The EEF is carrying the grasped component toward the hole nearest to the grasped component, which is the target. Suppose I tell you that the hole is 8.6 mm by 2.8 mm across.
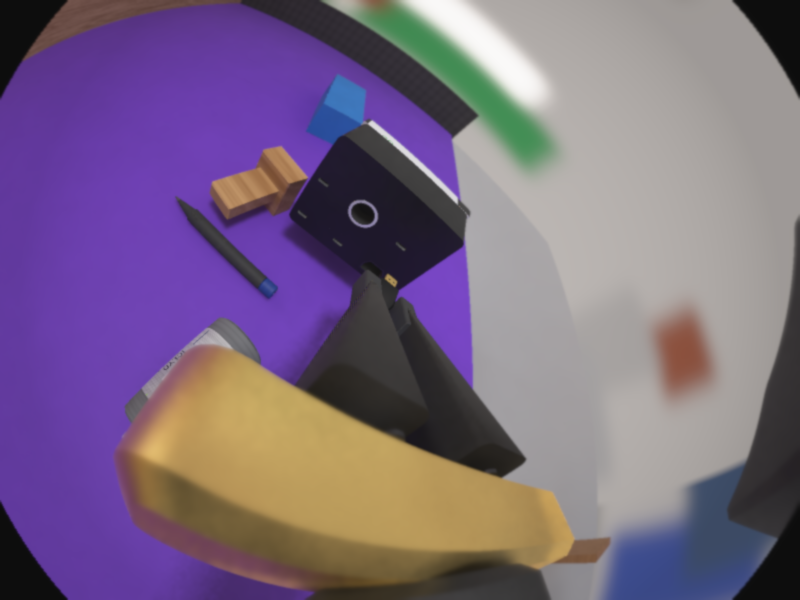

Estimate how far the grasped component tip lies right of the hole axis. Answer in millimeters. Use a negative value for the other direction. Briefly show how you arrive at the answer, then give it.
Leading end at [391, 278], hole at [400, 246]
Gap along the axis ≈ 33.1 mm
Pushed straight in, it lands at [403, 248]
Its miss has a component of 3.7 px right
Scale that way ≈ 1.39 px/mm
Offset = 3.7 / 1.39 = 2.7 mm
Final answer: 2.7

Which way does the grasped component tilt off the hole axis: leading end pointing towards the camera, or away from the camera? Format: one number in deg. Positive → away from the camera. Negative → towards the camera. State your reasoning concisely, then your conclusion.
Leading end at [391, 278]
10 mm back along its center line: [387, 288]
If it were straight, that would be at [387, 289]
The difference has a component of 0.4 px towards the camera
At about 1.12 px/mm, that's 0.4 / 1.12 = 0.4 mm
Its back end leans asin(0.4 / 10) = 2° that way, so its leading end points away from the camera
Final answer: 2
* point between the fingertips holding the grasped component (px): [383, 296]
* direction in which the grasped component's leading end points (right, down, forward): [0.24, -0.68, 0.69]
